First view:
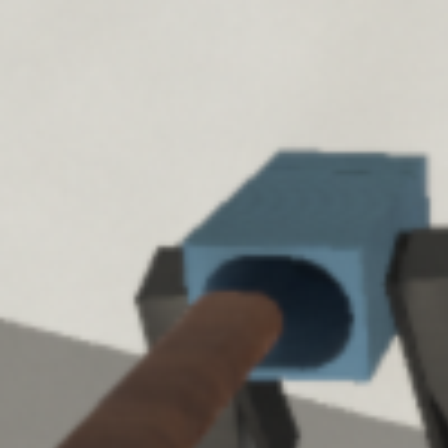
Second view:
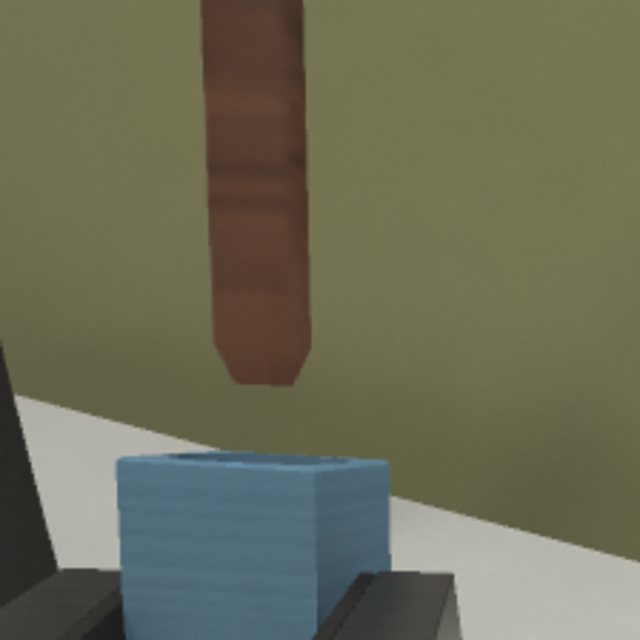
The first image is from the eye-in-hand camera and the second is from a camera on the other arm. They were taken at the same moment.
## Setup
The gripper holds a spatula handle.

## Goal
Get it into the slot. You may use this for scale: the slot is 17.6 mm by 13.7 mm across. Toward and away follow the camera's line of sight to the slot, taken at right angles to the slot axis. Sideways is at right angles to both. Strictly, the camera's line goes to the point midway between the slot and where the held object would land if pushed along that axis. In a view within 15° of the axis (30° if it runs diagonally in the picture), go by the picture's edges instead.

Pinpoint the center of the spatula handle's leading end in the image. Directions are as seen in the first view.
(246, 308)
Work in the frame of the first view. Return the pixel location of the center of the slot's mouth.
(276, 313)
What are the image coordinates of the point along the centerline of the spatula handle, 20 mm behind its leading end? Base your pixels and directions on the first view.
(195, 368)
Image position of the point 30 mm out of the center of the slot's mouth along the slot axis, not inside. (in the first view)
(204, 405)
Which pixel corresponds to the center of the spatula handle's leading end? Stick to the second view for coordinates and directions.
(263, 384)
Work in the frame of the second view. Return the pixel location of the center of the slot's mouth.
(261, 458)
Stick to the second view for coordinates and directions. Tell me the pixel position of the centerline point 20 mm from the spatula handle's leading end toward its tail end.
(258, 187)
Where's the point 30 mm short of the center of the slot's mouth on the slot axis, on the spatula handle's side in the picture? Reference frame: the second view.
(252, 156)
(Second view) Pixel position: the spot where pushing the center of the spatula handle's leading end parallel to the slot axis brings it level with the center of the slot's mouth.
(265, 456)
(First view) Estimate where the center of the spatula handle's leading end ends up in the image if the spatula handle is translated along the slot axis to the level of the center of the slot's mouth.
(263, 288)
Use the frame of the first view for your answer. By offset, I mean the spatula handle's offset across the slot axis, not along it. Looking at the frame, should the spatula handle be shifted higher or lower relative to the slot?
Lower
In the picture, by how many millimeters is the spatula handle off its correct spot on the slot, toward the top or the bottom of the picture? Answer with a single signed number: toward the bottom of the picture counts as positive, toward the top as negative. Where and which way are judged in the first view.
-3.0 mm
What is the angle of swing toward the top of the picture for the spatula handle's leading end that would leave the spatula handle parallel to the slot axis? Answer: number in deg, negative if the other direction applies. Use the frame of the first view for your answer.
0.0
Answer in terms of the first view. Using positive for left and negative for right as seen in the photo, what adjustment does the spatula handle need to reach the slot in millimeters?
-1.2 mm
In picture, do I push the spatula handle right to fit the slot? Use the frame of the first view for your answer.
Yes
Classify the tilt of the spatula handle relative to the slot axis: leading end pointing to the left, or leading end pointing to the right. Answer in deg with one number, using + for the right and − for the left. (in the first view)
0.1
